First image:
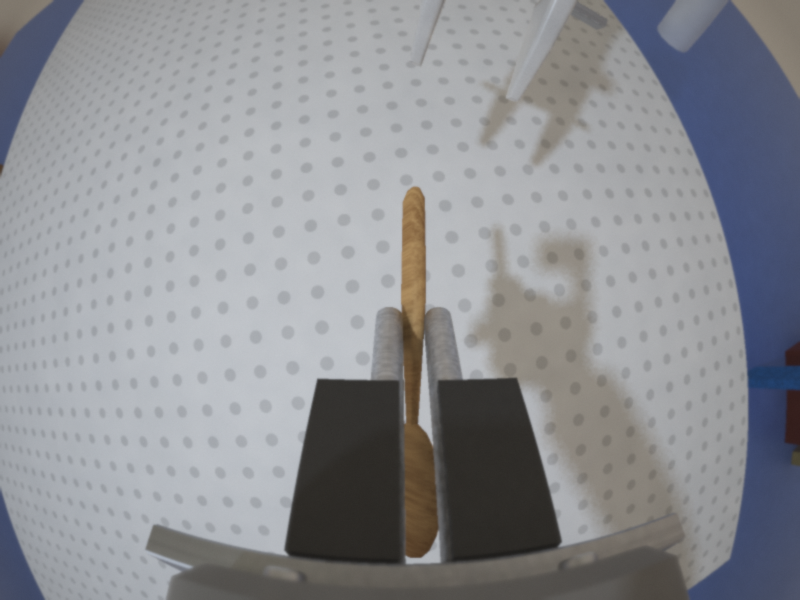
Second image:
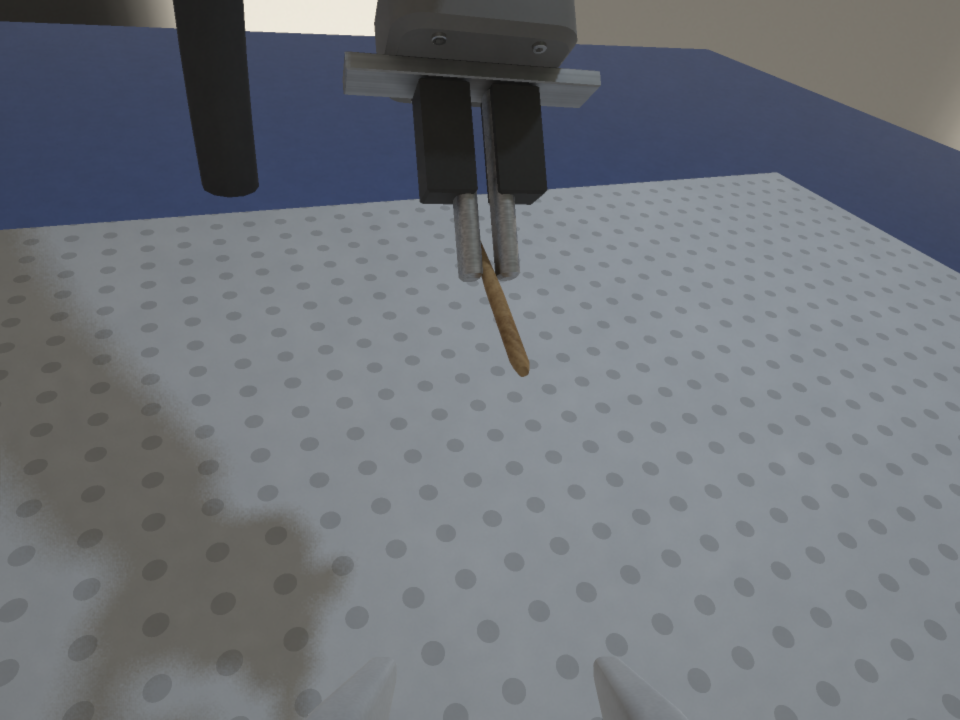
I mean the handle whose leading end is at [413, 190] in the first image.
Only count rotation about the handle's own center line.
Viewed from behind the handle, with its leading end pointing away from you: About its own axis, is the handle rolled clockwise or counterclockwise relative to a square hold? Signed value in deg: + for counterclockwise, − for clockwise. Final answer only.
-30.9
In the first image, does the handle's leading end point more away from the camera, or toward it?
away
